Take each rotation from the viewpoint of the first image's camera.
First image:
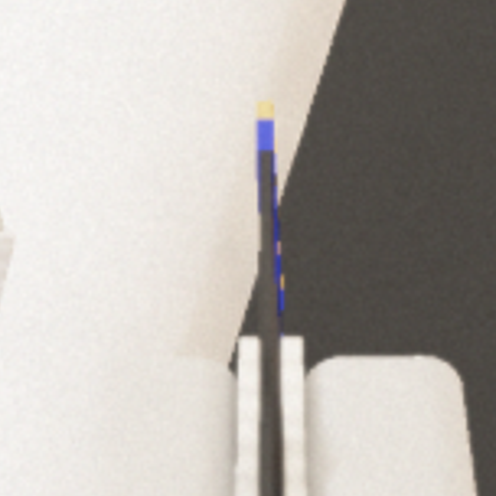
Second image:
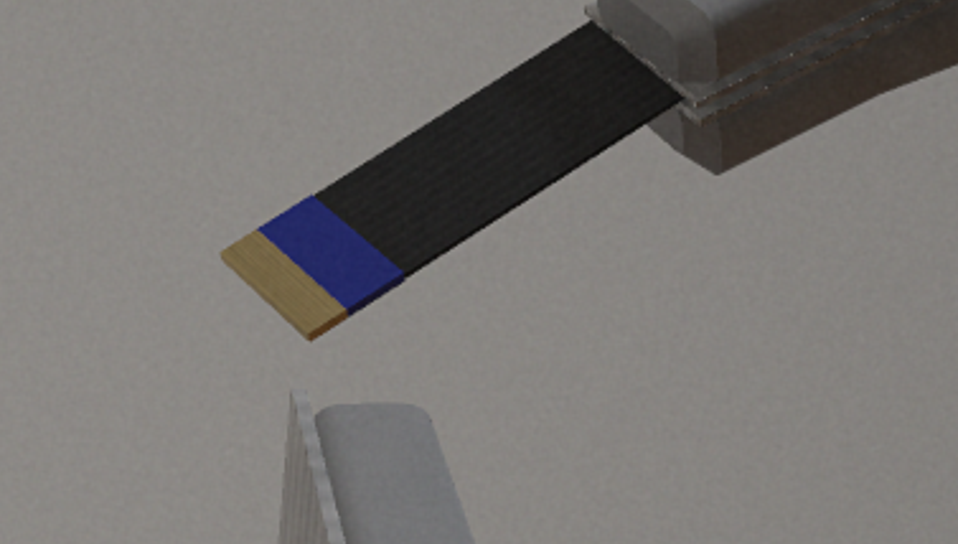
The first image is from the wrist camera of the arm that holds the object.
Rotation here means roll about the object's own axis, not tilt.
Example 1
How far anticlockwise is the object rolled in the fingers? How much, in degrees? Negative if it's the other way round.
+2
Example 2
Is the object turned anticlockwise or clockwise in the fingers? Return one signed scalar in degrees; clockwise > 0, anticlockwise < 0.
-2
